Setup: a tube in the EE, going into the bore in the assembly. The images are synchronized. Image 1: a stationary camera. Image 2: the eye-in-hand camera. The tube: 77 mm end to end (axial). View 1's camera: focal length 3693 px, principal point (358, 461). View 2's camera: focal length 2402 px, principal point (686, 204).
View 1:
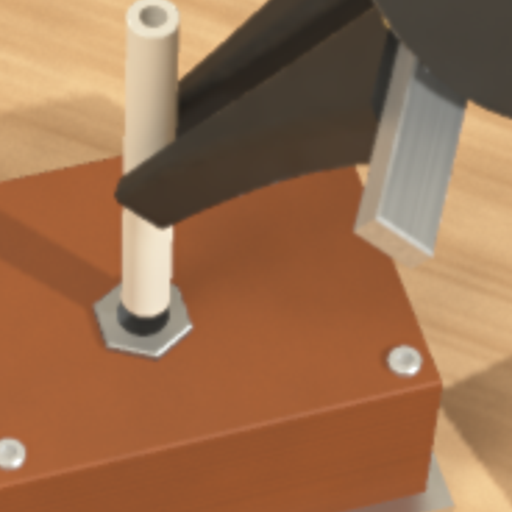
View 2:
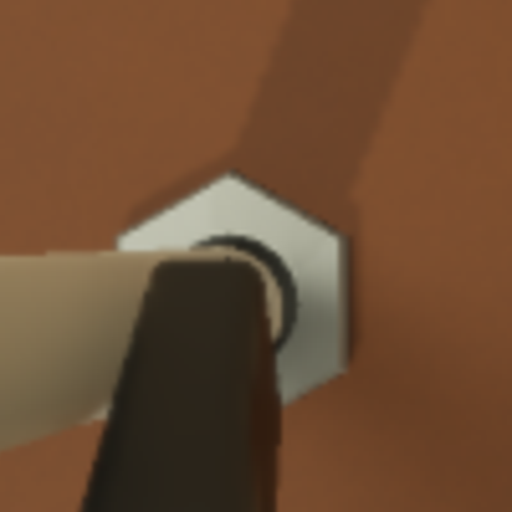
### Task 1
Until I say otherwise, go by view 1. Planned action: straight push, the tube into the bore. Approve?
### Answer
Yes. It's lined up and straight, so guide it straight in.
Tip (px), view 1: (145, 296)
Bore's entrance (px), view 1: (143, 314)
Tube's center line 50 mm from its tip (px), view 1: (150, 122)
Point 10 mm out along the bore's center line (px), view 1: (144, 282)
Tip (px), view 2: (218, 311)
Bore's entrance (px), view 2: (228, 303)
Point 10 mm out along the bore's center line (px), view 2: (198, 309)
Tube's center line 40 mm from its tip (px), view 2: (61, 340)
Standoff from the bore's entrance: 5.3 mm
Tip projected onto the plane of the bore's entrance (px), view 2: (233, 308)
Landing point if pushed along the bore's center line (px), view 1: (145, 313)
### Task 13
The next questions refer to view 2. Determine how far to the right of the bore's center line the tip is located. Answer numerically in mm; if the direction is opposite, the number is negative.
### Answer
+0.3
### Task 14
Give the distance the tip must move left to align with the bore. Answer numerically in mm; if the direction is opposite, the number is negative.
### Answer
+0.3
